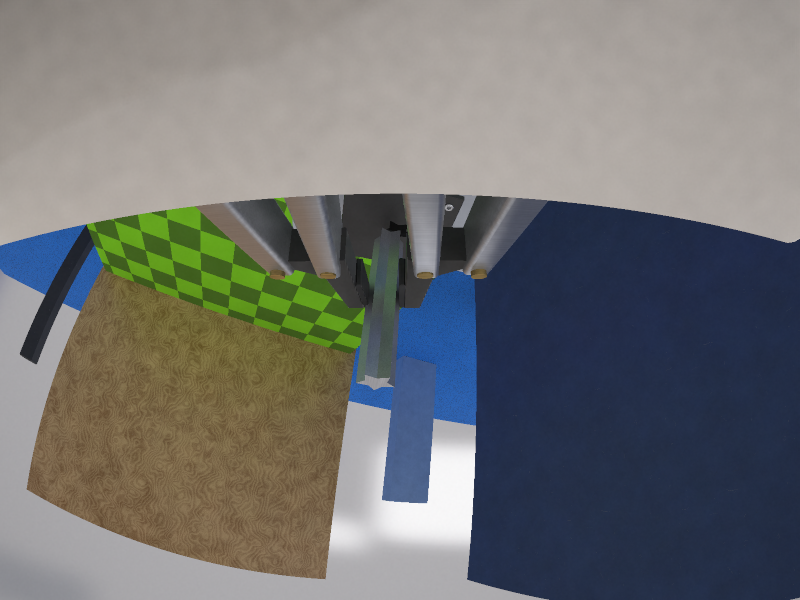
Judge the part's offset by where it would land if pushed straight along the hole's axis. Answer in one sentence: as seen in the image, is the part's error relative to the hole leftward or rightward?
Its error is leftward.
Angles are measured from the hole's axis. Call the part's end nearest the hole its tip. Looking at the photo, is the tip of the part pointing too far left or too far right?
It's pointing too far left.
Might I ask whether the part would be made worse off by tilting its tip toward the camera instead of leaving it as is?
No
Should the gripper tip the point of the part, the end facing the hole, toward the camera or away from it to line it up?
Toward the camera
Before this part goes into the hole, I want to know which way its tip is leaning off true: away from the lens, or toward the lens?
Away from the lens
